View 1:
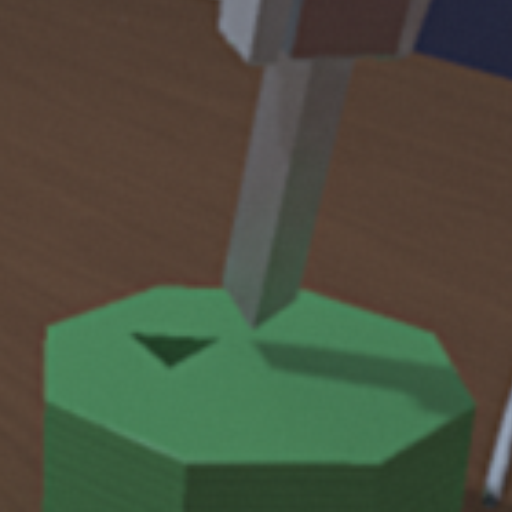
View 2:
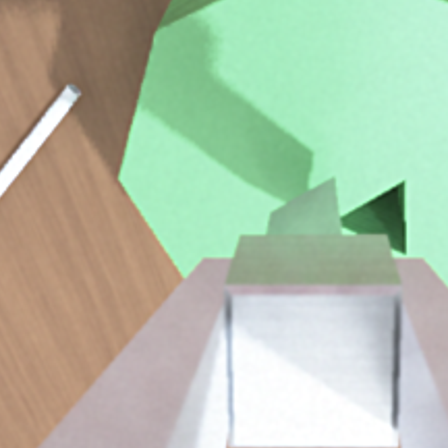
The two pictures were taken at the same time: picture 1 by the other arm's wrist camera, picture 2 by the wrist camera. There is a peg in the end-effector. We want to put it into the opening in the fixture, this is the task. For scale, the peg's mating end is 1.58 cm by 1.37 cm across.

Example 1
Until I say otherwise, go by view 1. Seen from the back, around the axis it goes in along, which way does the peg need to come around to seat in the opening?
Counterclockwise

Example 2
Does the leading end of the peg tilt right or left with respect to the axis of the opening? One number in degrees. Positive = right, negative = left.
-6

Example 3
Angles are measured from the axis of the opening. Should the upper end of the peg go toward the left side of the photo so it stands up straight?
Yes

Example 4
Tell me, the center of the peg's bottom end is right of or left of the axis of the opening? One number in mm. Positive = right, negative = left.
+16.7

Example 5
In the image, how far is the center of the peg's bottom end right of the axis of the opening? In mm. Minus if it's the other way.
+16.7

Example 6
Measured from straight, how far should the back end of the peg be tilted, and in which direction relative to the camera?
14°, away from the camera

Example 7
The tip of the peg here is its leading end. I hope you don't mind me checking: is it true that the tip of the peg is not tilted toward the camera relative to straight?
Yes
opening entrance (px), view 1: (172, 346)
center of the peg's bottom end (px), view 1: (257, 305)
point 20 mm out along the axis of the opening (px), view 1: (177, 255)
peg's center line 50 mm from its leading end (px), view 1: (304, 88)
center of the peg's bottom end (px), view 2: (313, 212)
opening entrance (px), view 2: (380, 219)
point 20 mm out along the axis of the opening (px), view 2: (385, 266)
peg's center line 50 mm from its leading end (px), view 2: (313, 280)
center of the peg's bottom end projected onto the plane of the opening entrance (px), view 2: (313, 189)
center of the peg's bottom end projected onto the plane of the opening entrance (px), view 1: (253, 352)

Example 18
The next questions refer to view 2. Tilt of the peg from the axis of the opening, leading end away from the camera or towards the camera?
away

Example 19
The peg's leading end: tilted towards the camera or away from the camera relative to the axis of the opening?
away
